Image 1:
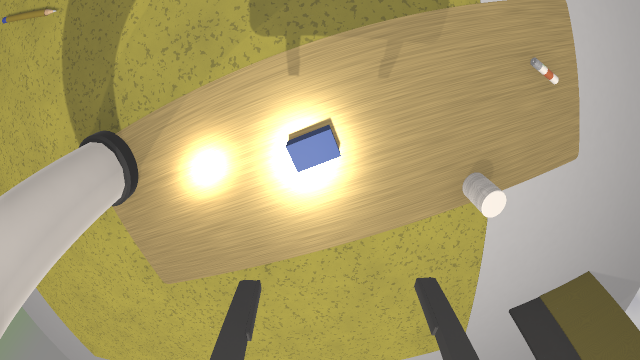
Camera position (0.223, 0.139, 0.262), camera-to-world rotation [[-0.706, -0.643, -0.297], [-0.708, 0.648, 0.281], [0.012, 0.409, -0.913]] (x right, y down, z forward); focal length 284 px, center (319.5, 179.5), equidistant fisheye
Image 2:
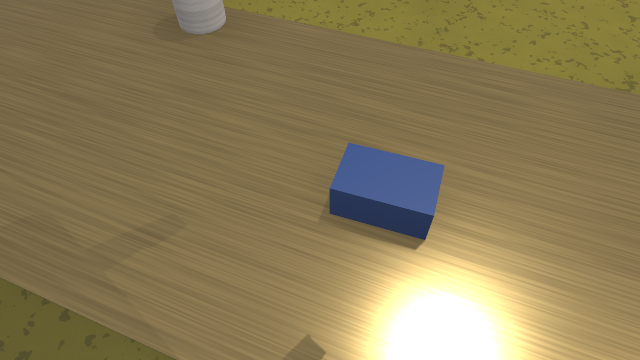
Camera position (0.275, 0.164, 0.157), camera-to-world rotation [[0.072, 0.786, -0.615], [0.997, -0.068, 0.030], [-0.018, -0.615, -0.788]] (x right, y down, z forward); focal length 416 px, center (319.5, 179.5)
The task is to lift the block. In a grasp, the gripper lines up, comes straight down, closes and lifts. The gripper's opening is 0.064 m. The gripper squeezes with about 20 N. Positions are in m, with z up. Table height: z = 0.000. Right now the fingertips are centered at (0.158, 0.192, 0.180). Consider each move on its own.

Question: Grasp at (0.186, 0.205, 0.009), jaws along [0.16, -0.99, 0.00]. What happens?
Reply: It slips out as the fingers close.

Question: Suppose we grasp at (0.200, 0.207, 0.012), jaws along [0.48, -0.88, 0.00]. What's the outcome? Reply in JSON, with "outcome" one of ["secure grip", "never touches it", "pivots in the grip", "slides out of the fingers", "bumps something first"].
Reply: {"outcome": "never touches it"}

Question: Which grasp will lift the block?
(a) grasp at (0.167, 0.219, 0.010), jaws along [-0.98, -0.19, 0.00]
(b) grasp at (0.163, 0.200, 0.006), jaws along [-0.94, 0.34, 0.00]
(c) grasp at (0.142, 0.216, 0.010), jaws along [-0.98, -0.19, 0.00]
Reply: (b)

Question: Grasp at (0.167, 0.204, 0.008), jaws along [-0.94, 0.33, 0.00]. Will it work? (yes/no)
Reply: yes

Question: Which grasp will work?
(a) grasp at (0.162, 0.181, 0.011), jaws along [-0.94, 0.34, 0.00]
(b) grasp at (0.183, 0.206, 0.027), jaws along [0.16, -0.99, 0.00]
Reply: (a)

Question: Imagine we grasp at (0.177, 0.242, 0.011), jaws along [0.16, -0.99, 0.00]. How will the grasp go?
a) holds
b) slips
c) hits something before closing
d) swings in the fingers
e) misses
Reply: c

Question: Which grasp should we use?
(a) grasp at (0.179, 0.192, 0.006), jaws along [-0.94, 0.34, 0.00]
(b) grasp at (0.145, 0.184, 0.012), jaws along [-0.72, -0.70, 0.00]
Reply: (a)

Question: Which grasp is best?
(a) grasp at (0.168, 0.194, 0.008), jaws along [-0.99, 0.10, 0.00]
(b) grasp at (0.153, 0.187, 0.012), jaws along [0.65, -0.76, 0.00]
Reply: (a)
